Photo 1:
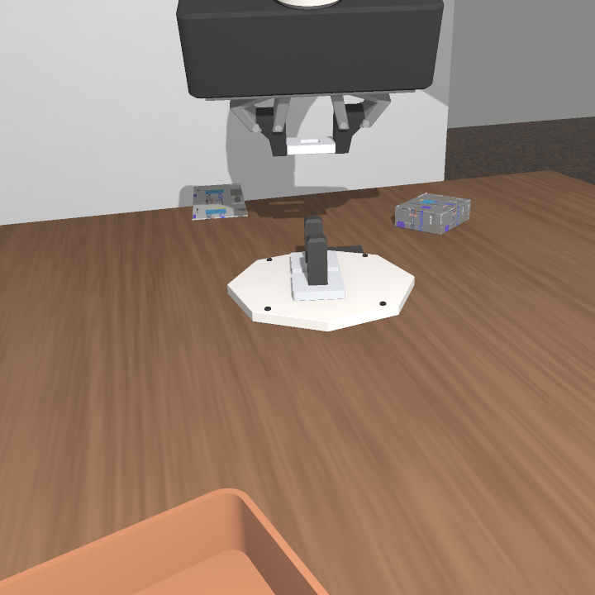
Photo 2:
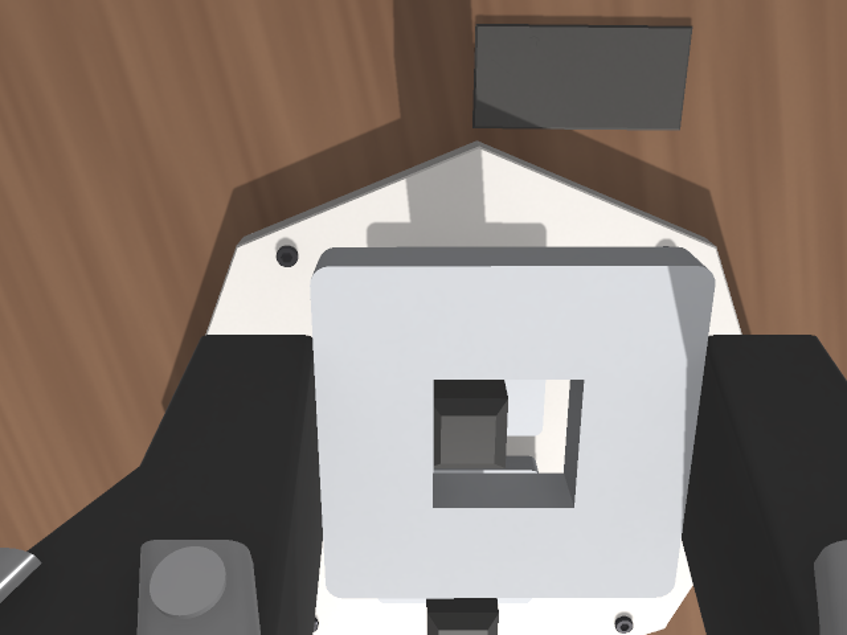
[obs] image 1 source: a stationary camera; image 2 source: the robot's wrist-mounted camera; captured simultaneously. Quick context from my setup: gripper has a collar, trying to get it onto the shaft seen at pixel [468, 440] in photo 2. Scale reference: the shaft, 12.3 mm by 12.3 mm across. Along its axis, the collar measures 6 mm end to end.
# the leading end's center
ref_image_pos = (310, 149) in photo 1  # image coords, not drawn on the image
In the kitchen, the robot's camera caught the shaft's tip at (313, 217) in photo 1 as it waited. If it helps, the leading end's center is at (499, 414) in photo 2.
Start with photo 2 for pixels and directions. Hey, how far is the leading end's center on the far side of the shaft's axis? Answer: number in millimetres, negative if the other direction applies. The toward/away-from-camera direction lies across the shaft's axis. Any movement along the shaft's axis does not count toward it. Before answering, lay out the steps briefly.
Photo 2: leading end at (499, 414), shaft at (468, 440)
Photo 1: leading end at (310, 149), shaft at (313, 217)
Let g be the gap along the axis, d the offset away from photo 2's camera, and s the offset to the right in photo 2
s ≈ 4.1 mm
In photo 2 it looks -2.2 mm out along the axis: 0.5 g + 0.87 d - 0.03 s = -2.2
In photo 1 it looks 47.2 mm out along the axis: 0.96 g - 0.28 d + 0.05 s = 47.2
Solving: g = 41.3 mm, d = -26.1 mm
So: -26.1
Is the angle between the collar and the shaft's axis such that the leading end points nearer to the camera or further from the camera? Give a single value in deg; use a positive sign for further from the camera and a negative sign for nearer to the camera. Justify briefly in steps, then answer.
Leading end at (499, 414)
10 mm back along its center line: (511, 470)
If it were straight, that would be at (510, 470)
The difference has a component of 0.3 px nearer to the camera
At about 10.35 px/mm, that's 0.3 / 10.35 = 0.0 mm
Its tail end leans asin(0.0 / 10) = 0° that way
So: 0
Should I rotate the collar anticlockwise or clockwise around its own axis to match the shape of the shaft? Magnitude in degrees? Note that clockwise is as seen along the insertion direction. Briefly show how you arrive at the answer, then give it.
Across its leading end, its midline runs from (325, 414) to (674, 413)
Matched to the shaft, that would run from (325, 414) to (674, 414)
So it's rolled about 0°
So: 0 deg
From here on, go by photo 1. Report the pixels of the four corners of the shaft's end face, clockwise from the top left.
(306, 216), (318, 215), (319, 218), (307, 219)
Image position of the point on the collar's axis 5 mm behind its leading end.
(310, 142)
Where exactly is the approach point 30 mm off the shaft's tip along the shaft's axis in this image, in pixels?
(312, 174)
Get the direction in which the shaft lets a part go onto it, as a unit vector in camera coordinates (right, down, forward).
[0.04, 0.91, 0.40]
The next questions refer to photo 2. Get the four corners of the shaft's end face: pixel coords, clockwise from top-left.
(441, 416), (496, 416), (494, 463), (440, 463)
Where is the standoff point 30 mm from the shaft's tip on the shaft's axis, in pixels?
(480, 565)
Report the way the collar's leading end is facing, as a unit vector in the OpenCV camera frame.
[0.00, -0.36, 0.93]
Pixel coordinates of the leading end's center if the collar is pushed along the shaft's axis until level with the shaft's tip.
(474, 277)
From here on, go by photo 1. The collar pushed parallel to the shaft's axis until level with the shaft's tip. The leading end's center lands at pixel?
(311, 207)
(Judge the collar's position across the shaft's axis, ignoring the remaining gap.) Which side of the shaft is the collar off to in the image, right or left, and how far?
Left, 0.8 mm
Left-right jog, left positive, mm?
-0.8 mm
